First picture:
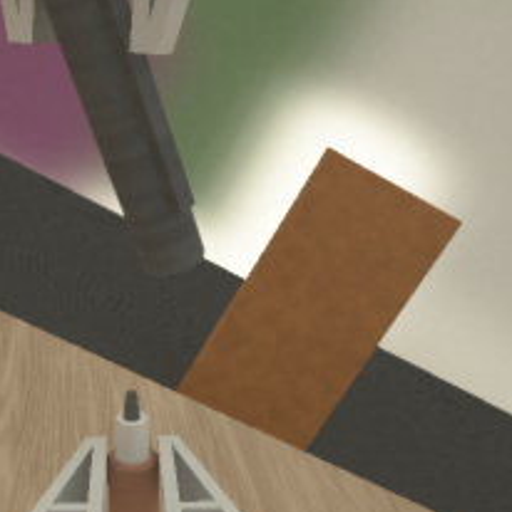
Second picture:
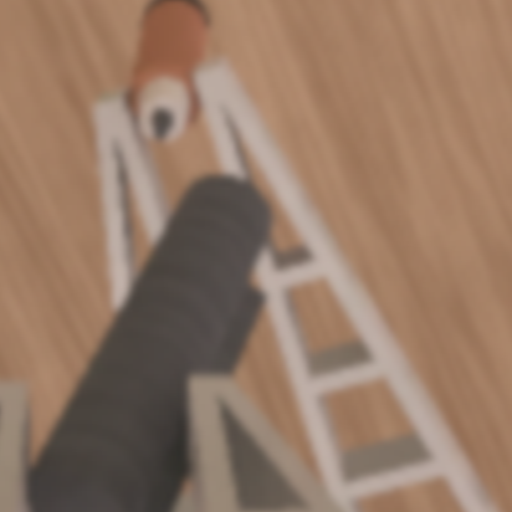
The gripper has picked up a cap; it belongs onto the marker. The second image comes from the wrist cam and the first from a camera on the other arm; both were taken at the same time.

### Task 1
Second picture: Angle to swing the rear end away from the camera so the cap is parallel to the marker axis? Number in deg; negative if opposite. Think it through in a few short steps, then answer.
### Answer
Leading end at (227, 213)
30 mm back along its center line: (141, 382)
If it were straight, that would be at (225, 330)
The difference has a component of 66.7 px away from the camera
At about 9.82 px/mm, that's 66.7 / 9.82 = 6.8 mm
Its rear end leans asin(6.8 / 30) = 13° that way, so its leading end points towards the camera
Answer: -13

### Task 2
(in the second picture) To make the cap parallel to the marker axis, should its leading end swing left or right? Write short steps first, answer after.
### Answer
Leading end at (227, 213)
30 mm back along its center line: (141, 382)
If it were straight, that would be at (225, 330)
The difference has a component of 79.7 px left
At about 10.84 px/mm, that's 79.7 / 10.84 = 7.4 mm
Its rear end leans asin(7.4 / 30) = 14° that way, so its leading end points right
Answer: Left
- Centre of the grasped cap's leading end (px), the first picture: (175, 261)
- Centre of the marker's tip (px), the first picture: (131, 391)
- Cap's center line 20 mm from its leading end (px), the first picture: (135, 149)
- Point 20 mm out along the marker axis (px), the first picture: (129, 286)
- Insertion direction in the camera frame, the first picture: [0.03, 0.93, 0.37]
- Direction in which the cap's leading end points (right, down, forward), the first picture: [0.34, 0.82, 0.46]
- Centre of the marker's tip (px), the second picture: (160, 132)
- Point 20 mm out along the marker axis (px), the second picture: (153, 189)
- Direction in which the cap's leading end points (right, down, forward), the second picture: [0.33, -0.50, 0.80]
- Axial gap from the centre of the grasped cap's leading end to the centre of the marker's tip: 25.3 mm
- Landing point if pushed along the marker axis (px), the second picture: (228, 138)
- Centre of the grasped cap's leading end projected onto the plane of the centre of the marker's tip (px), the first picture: (175, 399)
